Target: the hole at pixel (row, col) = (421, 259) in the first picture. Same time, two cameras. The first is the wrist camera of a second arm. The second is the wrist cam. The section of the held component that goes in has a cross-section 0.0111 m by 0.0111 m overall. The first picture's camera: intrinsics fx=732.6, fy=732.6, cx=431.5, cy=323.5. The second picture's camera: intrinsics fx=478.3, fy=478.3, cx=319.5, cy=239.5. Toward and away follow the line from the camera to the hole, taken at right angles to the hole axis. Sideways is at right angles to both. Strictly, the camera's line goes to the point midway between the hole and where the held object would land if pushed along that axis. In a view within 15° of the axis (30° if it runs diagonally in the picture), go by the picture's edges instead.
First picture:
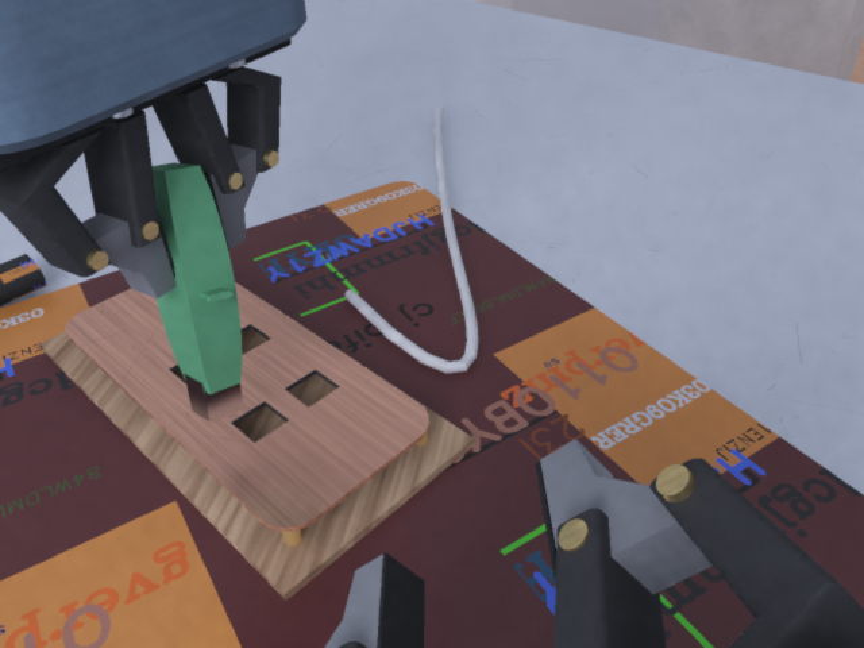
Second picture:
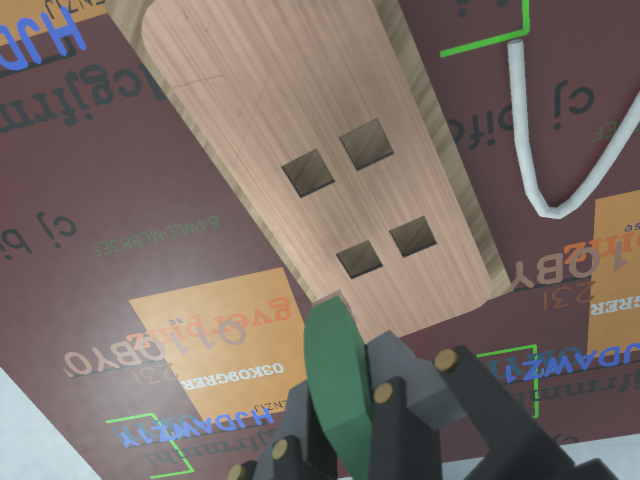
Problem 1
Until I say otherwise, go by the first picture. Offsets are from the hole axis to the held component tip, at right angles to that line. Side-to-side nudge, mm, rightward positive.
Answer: 10.8 mm

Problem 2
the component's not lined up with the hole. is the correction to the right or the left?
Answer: to the right

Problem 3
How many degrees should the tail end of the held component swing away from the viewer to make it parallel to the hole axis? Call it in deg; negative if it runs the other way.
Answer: -17

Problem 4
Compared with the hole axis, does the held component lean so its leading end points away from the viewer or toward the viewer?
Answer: Toward

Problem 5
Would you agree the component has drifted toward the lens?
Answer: Yes

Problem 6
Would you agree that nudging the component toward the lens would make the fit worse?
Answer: Yes

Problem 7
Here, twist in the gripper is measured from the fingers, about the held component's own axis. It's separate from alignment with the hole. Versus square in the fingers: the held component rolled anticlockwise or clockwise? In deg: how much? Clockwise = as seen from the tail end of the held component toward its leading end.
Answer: 13° clockwise

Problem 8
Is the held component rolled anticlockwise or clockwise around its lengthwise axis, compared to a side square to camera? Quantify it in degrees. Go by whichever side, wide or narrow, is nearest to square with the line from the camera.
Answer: 23° anticlockwise

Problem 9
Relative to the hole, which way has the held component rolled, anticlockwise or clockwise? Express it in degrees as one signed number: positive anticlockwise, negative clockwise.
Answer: -1

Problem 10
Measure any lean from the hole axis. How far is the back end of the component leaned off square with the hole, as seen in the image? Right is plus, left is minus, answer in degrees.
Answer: 5°

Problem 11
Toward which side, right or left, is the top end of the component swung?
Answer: right
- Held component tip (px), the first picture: [218, 410]
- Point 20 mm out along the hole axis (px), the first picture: [247, 374]
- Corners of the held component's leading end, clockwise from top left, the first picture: [193, 412], [226, 399], [243, 409], [210, 422]
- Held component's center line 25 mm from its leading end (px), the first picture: [202, 331]
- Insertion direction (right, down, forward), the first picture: [0.05, 0.79, 0.61]
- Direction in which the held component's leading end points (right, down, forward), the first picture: [0.08, 0.93, 0.35]
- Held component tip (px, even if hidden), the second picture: [332, 308]
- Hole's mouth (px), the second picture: [359, 260]
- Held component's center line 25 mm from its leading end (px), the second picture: [339, 342]
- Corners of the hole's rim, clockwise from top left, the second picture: [336, 254], [368, 240], [382, 265], [351, 278]
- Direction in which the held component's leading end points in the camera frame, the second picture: [-0.06, -0.27, 0.96]
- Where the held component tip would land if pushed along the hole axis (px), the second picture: [331, 279]
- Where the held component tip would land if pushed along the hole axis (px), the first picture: [230, 449]

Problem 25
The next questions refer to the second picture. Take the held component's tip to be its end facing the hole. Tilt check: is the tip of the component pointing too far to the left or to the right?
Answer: left

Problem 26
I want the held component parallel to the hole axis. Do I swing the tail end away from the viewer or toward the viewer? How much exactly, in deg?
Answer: 17° away
